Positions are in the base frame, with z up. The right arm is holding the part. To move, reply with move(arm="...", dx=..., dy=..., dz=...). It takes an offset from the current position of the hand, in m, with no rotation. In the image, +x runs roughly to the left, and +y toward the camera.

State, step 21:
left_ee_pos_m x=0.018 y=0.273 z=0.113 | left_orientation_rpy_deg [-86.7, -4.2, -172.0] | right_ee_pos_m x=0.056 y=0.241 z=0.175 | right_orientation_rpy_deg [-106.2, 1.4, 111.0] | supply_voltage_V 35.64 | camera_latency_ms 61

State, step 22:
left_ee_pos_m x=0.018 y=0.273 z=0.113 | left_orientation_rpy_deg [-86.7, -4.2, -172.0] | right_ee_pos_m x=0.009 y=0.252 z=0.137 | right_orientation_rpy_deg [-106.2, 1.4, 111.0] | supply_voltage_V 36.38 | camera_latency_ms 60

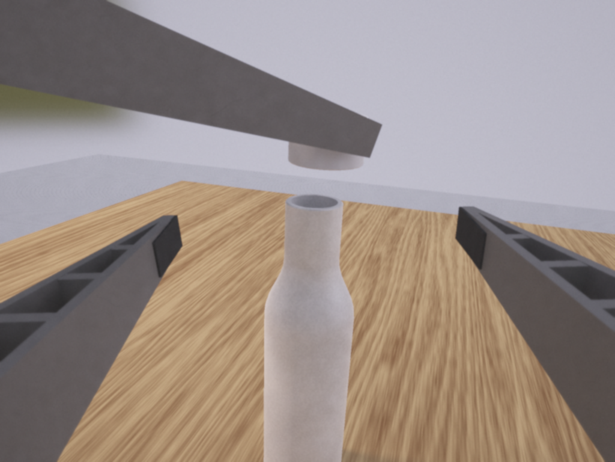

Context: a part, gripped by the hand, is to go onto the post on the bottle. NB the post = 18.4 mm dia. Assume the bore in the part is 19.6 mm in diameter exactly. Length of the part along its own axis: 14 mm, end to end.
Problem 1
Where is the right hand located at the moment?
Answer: x=0.009 y=0.252 z=0.137
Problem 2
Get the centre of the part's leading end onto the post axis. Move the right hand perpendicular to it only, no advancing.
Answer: move(arm="right", dx=0.003, dy=0.002, dz=0.000)
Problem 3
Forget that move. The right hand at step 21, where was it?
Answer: x=0.056 y=0.241 z=0.175
